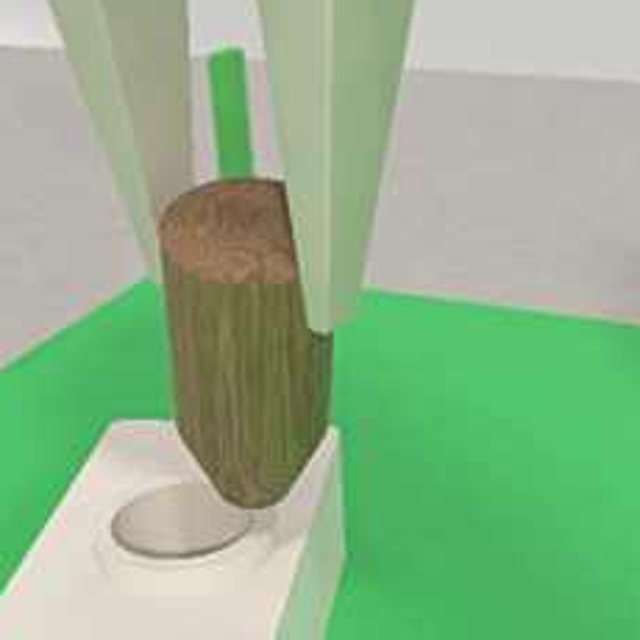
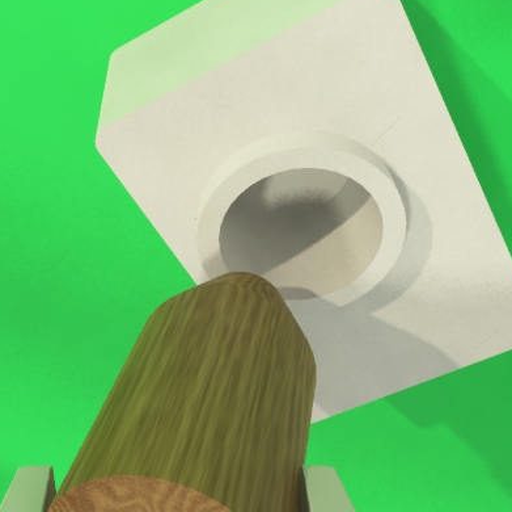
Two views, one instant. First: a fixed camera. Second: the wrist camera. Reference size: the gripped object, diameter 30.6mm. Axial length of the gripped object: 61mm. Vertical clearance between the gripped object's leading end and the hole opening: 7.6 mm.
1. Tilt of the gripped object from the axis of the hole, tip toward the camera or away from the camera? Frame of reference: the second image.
Away

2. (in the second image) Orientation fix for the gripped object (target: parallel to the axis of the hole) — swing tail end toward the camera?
No

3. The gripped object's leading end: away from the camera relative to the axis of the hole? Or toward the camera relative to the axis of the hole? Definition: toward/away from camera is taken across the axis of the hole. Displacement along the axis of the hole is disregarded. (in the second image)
Away

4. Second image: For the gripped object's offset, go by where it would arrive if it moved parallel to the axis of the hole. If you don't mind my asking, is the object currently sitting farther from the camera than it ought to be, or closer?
farther
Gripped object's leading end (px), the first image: x=253, y=481
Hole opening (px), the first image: x=183, y=519
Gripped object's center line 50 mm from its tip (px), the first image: x=250, y=283
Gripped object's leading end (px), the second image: x=243, y=309
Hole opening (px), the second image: x=300, y=237
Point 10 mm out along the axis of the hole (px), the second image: x=308, y=271
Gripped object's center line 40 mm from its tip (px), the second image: x=196, y=454
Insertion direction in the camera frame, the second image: [0.00, -0.55, 0.83]
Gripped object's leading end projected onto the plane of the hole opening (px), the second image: x=240, y=283
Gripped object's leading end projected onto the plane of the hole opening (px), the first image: x=256, y=512
